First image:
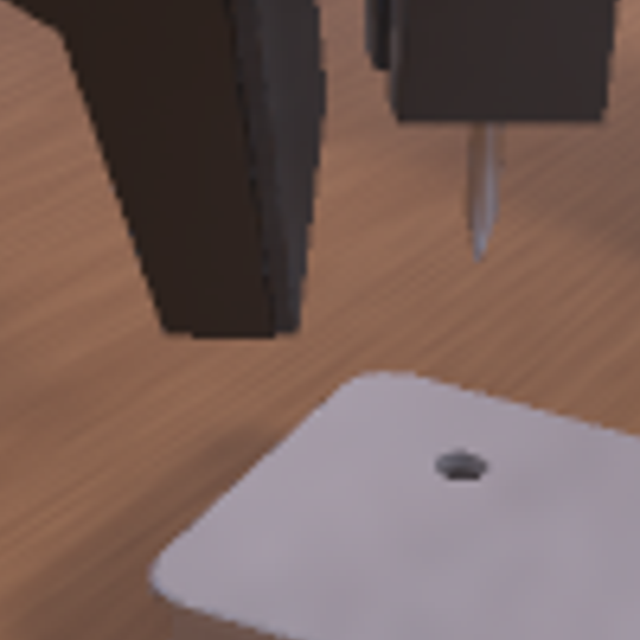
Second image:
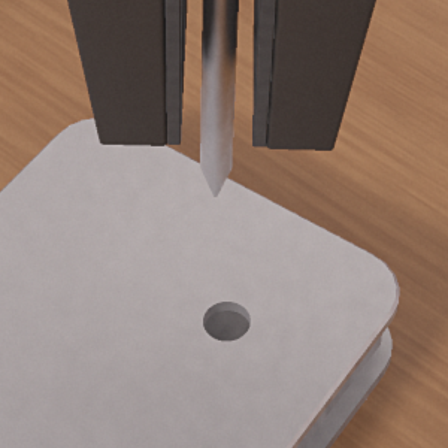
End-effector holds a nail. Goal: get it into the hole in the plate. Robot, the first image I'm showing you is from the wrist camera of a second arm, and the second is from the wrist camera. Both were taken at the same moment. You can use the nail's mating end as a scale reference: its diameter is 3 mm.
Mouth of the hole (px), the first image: (461, 466)
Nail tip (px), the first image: (478, 260)
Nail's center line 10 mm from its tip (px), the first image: (485, 152)
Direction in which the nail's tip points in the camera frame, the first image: [-0.08, 0.86, 0.51]
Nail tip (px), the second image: (215, 195)
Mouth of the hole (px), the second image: (226, 321)
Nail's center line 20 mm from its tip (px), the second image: (219, 46)
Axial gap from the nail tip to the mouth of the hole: 21.6 mm
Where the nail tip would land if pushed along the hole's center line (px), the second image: (220, 321)
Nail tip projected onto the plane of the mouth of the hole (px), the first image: (462, 470)
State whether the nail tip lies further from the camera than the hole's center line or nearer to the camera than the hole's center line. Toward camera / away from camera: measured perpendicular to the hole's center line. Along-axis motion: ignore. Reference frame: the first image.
Nearer
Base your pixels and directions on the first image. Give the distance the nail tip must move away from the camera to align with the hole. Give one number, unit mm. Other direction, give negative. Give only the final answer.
+0.7
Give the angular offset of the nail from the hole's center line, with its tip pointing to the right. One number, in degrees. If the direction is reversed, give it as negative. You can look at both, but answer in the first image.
+0.5
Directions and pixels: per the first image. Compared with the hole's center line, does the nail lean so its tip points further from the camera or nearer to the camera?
Nearer
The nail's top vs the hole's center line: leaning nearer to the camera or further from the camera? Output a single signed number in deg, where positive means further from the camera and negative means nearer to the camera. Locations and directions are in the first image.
+2.4
